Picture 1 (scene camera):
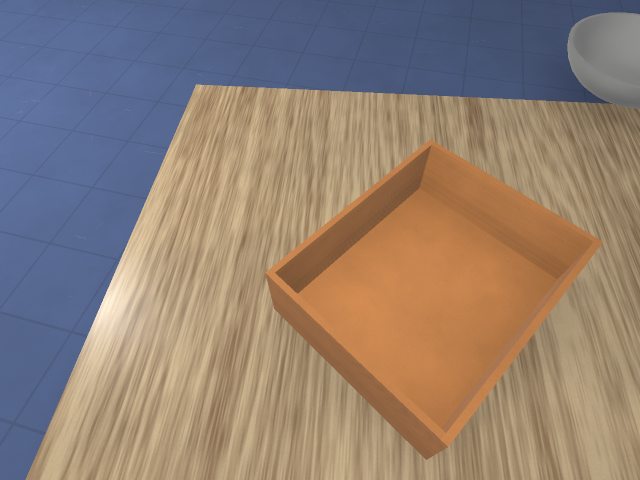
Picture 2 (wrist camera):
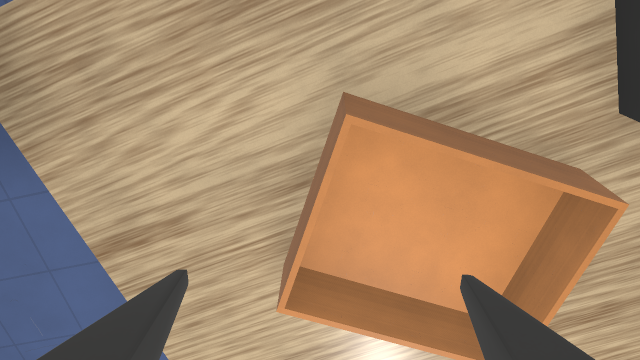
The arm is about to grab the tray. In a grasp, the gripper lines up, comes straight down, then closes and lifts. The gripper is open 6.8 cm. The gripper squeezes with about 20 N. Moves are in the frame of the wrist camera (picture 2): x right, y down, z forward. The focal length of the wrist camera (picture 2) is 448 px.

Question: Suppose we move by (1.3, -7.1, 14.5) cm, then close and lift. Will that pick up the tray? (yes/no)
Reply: no

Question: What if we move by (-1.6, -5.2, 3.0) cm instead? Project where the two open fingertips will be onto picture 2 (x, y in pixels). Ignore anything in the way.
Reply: (164, 90) and (379, 93)

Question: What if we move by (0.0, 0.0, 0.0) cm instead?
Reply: (188, 276) and (461, 281)
